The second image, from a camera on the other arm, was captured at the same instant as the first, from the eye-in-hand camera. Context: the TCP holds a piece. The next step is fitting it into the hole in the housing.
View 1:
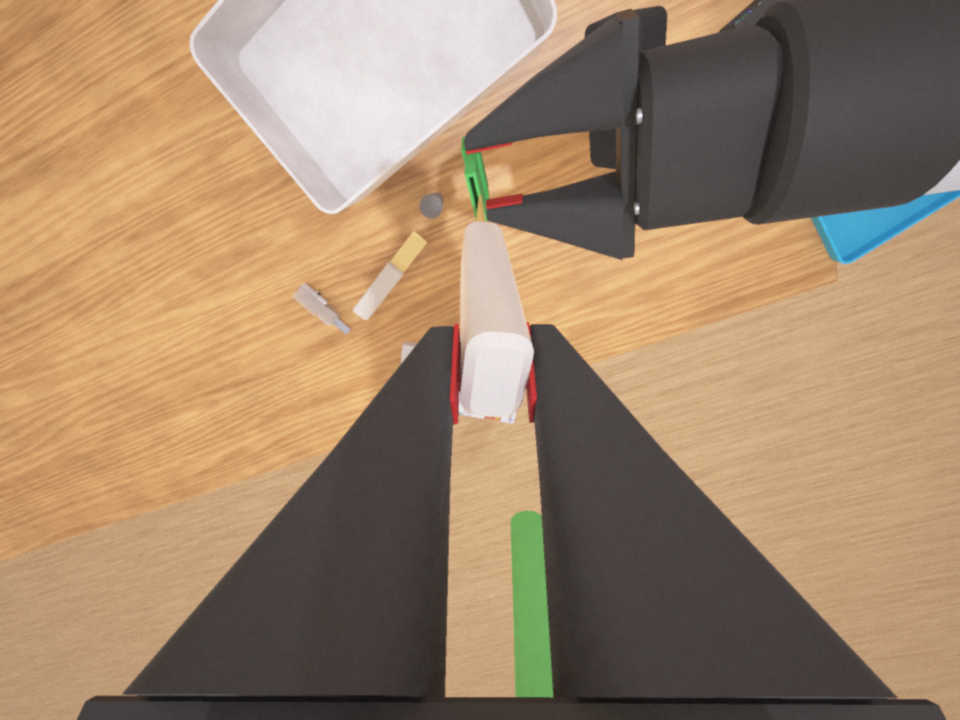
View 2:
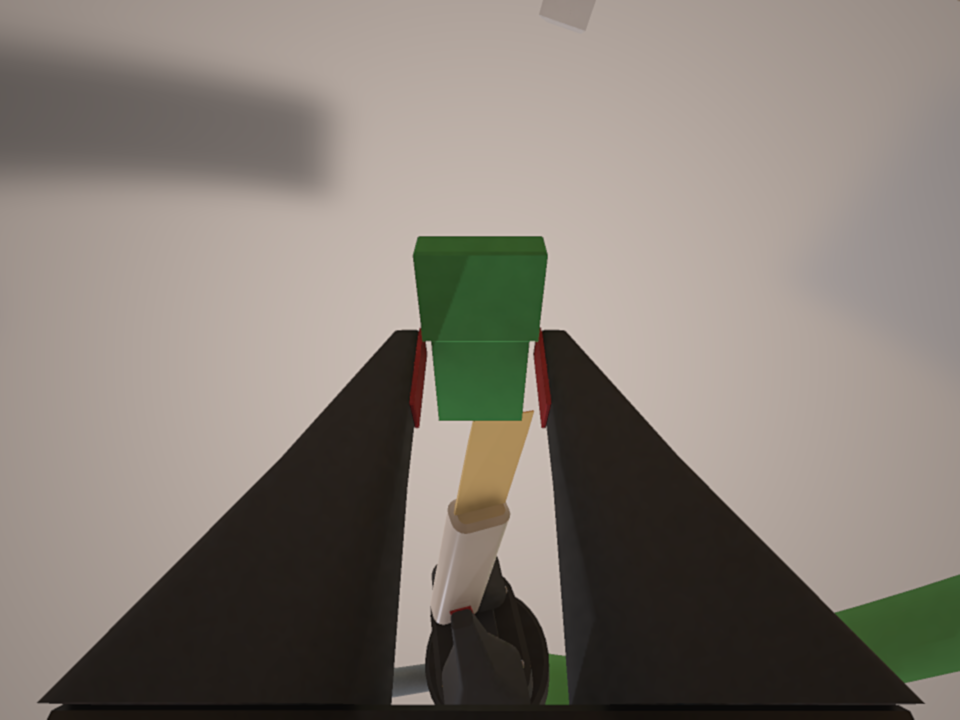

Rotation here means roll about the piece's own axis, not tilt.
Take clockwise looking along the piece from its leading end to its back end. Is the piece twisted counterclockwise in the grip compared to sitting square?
yes

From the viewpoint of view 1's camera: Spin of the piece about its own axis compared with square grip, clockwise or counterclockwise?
clockwise

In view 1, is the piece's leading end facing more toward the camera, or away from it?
away
